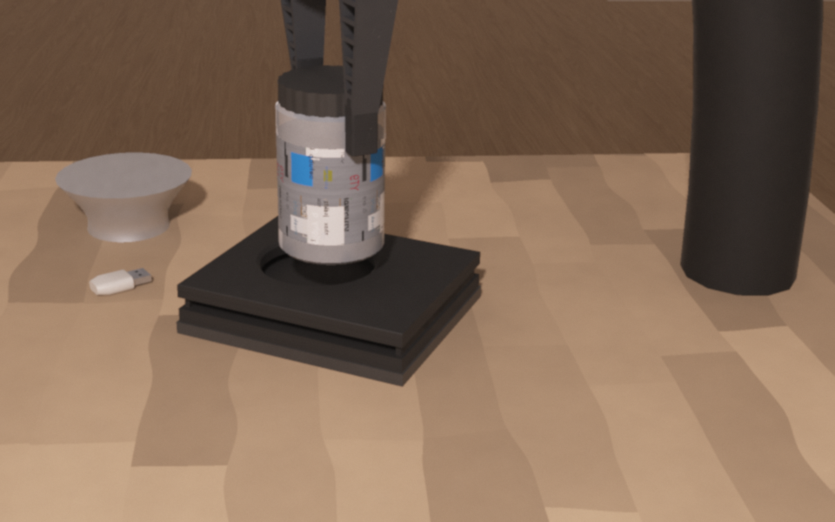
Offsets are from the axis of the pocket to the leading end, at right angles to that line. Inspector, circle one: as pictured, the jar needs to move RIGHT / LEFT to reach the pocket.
Left
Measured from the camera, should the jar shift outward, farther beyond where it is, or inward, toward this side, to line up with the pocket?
Outward
